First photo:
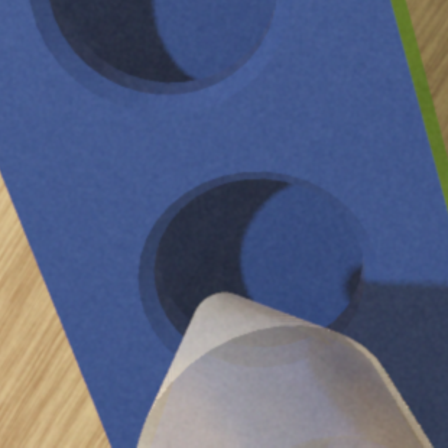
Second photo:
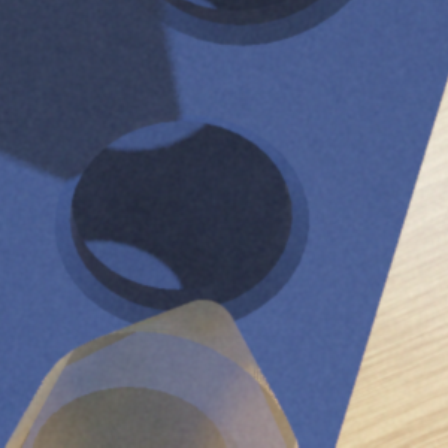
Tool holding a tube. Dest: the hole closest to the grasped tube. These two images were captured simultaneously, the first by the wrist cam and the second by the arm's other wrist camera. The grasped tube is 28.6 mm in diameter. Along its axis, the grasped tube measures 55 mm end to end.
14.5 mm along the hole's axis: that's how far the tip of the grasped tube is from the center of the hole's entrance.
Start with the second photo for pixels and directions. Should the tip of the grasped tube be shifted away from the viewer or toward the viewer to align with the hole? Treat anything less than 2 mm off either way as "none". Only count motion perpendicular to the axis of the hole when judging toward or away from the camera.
Toward
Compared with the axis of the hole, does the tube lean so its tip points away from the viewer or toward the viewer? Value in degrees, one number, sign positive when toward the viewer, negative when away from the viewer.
-9
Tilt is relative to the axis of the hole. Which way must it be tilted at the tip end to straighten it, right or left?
left
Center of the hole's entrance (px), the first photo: [259, 282]
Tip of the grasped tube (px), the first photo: [220, 317]
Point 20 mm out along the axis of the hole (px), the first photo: [251, 365]
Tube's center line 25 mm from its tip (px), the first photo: [269, 441]
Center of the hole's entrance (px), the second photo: [181, 228]
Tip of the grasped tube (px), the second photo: [206, 325]
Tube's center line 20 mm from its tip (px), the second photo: [173, 422]
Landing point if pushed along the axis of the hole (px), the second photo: [197, 257]
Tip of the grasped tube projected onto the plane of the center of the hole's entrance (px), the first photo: [229, 261]
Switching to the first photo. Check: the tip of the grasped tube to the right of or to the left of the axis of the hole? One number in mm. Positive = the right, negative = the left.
-4.6
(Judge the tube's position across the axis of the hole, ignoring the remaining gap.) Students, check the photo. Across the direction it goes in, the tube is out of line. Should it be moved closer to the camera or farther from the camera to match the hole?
Farther
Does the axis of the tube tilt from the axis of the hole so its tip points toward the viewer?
No
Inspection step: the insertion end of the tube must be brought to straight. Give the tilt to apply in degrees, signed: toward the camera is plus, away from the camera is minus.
2°
